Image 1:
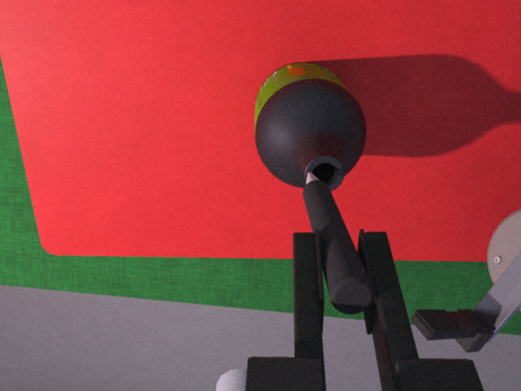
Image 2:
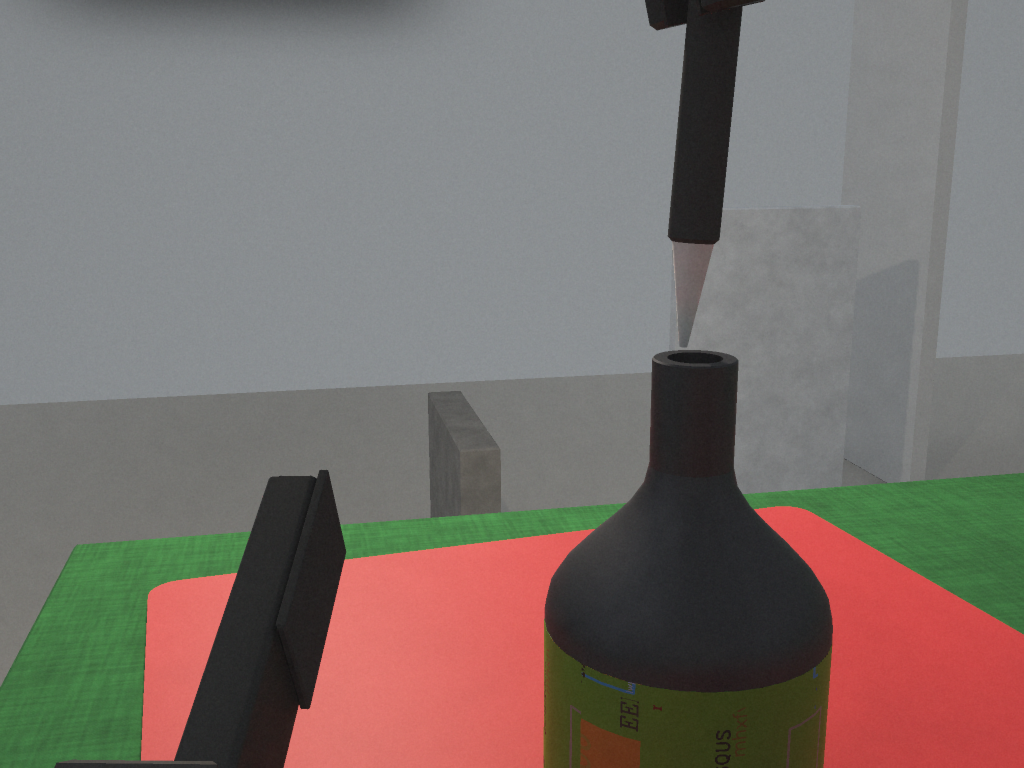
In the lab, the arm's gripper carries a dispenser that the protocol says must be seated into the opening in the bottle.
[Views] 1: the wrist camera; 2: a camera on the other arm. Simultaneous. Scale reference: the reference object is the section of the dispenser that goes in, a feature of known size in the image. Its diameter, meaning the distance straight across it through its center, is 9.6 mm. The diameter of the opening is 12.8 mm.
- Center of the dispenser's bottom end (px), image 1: [309, 173]
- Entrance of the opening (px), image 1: [324, 174]
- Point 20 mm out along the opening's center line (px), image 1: [331, 191]
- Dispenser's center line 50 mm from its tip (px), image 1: [324, 215]
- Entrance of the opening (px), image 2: [695, 357]
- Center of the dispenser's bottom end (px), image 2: [683, 346]
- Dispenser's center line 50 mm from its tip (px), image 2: [703, 129]
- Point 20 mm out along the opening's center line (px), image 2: [698, 270]
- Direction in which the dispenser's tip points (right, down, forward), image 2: [-0.06, 0.98, 0.21]
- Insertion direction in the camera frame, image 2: [0.00, 0.97, 0.23]
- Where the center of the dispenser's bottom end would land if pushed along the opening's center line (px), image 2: [683, 351]
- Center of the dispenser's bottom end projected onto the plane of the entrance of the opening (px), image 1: [309, 173]

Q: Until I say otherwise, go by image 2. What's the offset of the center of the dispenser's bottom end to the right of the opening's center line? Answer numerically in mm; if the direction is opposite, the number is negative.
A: -2.8

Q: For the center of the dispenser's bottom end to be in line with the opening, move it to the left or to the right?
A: Right

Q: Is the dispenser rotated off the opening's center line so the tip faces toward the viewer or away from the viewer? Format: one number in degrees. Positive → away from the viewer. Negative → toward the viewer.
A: -2

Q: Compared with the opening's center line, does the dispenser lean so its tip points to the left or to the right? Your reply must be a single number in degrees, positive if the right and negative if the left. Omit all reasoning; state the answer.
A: -3

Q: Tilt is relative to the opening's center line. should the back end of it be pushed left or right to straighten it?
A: left

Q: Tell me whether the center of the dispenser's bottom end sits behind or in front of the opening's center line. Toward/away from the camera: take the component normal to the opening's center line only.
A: Behind

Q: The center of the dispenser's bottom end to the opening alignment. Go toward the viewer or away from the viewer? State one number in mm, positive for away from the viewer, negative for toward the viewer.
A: -7.1
